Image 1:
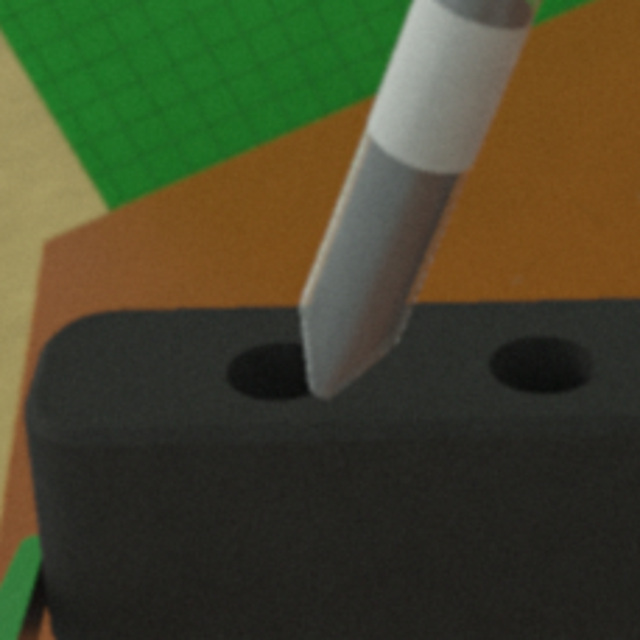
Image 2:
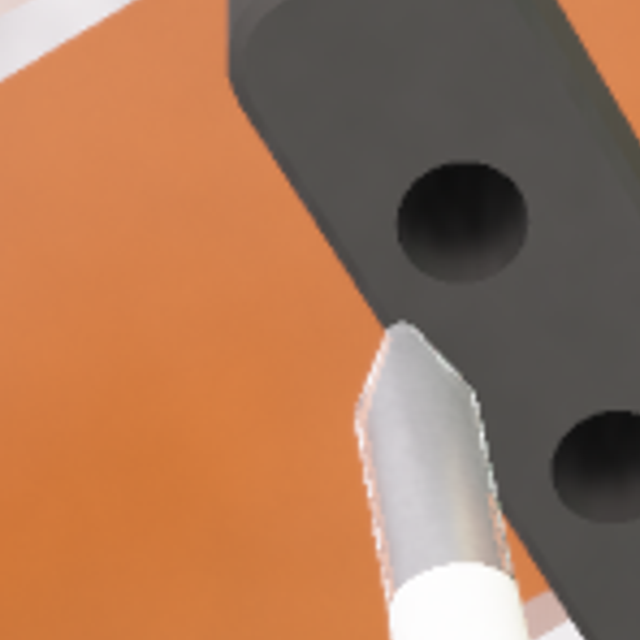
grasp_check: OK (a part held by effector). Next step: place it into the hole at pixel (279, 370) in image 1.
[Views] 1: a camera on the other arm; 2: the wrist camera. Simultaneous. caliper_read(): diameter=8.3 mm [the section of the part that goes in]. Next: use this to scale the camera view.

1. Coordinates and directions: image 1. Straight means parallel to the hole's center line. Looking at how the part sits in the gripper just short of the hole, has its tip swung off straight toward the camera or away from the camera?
Its tip has swung 7° away from the camera.
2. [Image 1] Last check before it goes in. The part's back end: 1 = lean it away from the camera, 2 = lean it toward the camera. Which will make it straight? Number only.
1
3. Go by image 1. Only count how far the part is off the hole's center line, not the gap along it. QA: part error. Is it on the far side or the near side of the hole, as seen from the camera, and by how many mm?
Near side, 7.6 mm
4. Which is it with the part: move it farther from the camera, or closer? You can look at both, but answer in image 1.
Move it farther from the camera, 7.6 mm.
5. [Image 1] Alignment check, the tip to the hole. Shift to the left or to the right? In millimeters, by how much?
3.4 mm left
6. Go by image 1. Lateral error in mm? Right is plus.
3.4 mm
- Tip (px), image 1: [322, 390]
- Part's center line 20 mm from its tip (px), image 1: [401, 191]
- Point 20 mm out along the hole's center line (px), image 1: [268, 158]
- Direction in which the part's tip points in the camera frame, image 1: [-0.32, 0.81, 0.49]
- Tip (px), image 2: [401, 333]
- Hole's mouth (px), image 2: [462, 223]
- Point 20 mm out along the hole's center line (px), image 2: [486, 345]
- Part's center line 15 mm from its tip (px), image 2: [431, 493]
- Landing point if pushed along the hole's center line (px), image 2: [398, 317]
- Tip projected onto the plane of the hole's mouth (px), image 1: [323, 418]
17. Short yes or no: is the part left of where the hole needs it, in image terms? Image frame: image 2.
Yes
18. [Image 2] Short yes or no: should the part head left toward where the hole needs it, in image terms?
No
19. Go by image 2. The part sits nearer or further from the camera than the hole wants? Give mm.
Further, 6.3 mm.
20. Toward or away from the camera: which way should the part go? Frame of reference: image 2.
Toward the camera
